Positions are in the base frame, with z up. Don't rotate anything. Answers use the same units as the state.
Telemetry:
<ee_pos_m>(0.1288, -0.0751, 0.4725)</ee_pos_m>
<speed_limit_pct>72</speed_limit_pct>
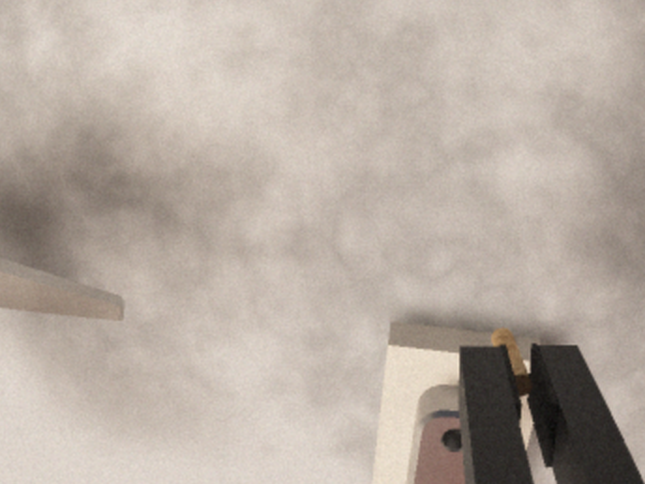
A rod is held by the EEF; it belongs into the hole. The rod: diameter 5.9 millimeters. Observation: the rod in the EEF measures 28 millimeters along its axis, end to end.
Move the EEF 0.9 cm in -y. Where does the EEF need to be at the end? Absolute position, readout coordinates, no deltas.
(0.1288, -0.0841, 0.4725)
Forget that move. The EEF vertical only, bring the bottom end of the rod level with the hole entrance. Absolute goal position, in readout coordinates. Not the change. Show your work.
Now at (0.1288, -0.0751, 0.4725)
Move by (0.0000, 0.0000, -0.0068)
x: 0.1288 + 0.0000 = 0.1288
y: -0.0751 + 0.0000 = -0.0751
z: 0.4725 - 0.0068 = 0.4657
So: (0.1288, -0.0751, 0.4657)
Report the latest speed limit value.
72%
